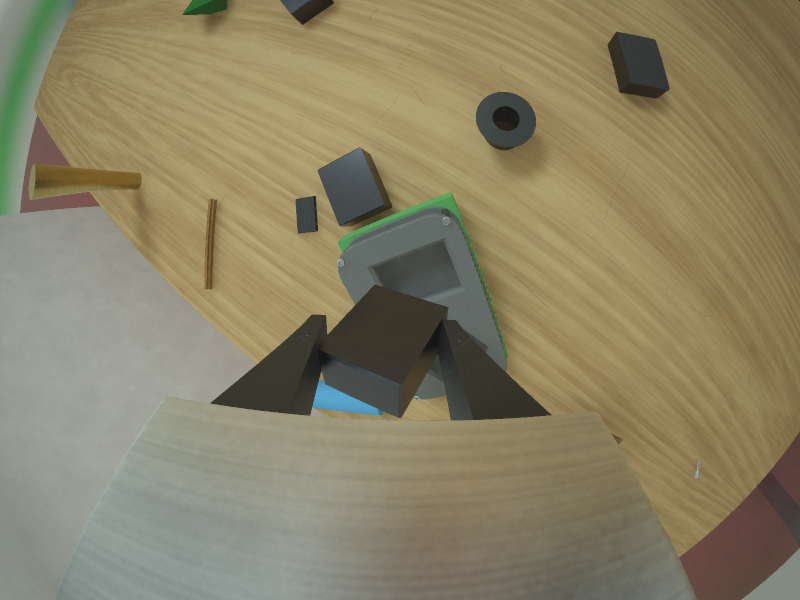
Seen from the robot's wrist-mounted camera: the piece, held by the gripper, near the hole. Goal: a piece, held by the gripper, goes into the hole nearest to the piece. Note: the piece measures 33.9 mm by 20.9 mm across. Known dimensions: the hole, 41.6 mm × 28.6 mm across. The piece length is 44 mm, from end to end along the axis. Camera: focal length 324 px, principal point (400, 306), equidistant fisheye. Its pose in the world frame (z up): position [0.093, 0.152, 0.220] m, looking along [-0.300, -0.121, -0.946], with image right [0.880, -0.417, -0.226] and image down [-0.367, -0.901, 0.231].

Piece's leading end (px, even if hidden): (410, 313)
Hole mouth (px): (417, 278)
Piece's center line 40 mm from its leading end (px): (362, 378)
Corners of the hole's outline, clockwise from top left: (372, 269), (443, 242), (462, 288), (393, 311)
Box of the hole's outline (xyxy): [372, 242, 462, 311]
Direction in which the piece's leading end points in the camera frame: [0.45, -0.57, 0.69]
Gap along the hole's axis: 0.0386 m
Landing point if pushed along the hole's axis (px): (416, 276)
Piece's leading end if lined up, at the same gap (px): (411, 316)
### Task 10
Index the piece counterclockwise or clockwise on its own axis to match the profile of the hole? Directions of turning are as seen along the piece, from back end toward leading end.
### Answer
Counterclockwise
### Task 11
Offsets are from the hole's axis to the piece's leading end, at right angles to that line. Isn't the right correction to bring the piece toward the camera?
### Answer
No
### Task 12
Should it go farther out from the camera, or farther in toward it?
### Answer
Farther out from the camera, 1.4 mm.
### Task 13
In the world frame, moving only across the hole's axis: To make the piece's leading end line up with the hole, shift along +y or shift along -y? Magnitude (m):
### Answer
-y, 0.0015 m
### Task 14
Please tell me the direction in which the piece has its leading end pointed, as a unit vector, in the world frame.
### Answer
[0.40, 0.25, -0.88]
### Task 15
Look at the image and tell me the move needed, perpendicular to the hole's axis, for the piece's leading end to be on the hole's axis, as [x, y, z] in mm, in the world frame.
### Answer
[-0.2, -1.5, -0.5]
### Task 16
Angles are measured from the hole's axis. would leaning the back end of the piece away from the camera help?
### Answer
no
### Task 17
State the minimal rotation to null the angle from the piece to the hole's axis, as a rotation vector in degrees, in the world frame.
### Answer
[2, 21, 7]
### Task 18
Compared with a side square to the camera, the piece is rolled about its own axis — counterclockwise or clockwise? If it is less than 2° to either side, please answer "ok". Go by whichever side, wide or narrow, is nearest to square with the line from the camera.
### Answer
Counterclockwise
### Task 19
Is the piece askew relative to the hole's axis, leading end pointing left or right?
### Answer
Right
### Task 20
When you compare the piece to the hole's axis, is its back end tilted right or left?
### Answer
Left
